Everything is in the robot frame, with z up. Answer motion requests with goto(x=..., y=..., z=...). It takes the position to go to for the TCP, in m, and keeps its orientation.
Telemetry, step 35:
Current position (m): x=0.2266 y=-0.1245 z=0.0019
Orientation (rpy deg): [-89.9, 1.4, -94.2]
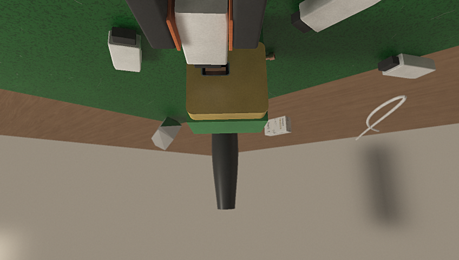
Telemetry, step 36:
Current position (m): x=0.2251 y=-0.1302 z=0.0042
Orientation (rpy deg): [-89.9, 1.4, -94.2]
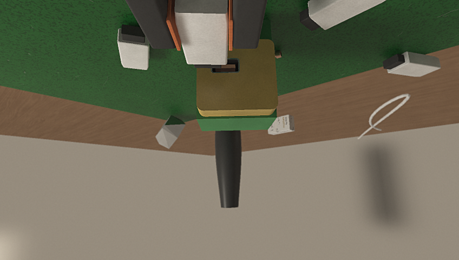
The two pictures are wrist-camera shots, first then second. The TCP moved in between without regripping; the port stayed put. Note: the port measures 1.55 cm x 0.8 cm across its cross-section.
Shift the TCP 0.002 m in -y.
goto(x=0.2251, y=-0.1322, z=0.0042)
